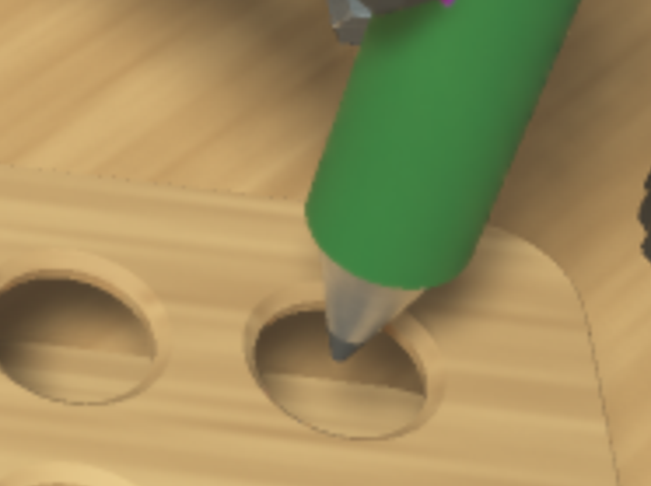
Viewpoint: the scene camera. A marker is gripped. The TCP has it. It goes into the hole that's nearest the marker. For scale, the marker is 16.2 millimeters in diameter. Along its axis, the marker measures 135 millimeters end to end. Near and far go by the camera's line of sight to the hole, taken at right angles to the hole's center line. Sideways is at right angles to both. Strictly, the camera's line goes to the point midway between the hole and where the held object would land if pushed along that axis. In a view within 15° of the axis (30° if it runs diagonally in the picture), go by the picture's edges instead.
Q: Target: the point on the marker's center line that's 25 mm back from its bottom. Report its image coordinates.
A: (401, 193)
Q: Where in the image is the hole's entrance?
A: (344, 359)
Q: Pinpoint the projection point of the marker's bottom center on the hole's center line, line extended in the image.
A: (344, 358)
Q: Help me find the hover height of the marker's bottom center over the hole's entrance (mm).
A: 0
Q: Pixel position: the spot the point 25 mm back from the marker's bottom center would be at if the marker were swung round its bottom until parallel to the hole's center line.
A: (403, 193)
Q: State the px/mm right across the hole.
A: 10.3
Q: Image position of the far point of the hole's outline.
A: (367, 301)
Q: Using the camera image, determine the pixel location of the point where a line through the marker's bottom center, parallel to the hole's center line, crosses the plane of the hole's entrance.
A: (338, 357)
